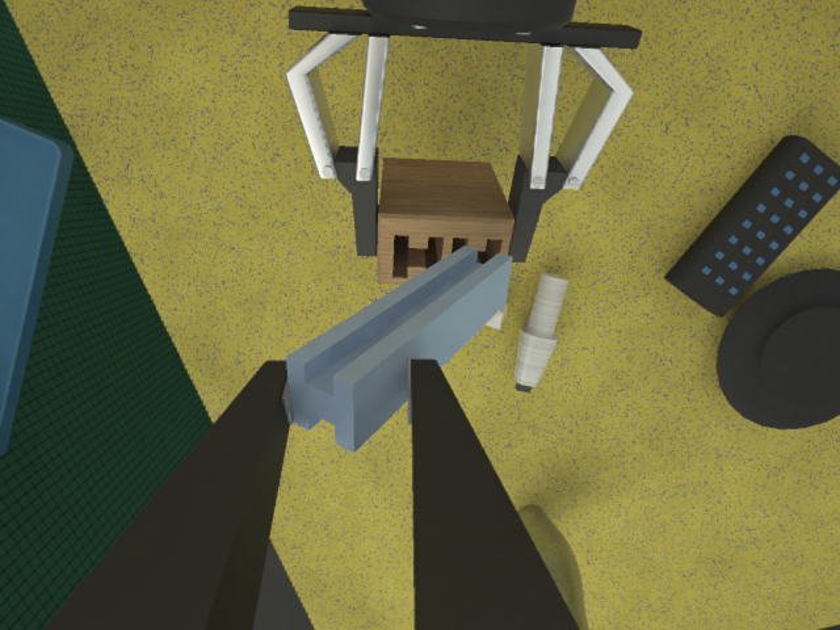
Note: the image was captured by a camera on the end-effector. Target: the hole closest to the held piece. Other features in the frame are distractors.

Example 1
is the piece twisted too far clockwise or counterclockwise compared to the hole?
counterclockwise
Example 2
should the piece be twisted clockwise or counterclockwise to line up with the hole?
clockwise
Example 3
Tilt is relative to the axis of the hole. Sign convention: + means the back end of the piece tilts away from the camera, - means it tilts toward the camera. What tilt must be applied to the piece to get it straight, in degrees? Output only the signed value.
+20
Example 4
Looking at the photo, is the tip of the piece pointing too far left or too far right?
It's pointing too far right.
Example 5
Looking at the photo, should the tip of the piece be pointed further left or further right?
It should be pointed further left.
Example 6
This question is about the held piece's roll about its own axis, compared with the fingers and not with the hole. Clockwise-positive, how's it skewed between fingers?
+3°
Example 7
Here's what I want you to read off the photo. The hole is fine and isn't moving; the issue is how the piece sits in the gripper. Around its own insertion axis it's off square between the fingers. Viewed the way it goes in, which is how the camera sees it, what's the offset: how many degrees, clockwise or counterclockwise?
3 degrees clockwise
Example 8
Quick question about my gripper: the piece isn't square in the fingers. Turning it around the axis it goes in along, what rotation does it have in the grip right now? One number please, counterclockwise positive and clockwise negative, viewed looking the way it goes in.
-3°
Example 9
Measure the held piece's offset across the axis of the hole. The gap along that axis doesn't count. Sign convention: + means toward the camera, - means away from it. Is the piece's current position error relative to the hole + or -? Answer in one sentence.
The error is +.
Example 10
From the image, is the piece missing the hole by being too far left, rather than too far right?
No
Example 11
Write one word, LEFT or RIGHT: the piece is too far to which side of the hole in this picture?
RIGHT
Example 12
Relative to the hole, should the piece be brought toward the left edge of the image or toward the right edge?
It should be brought toward the left edge.
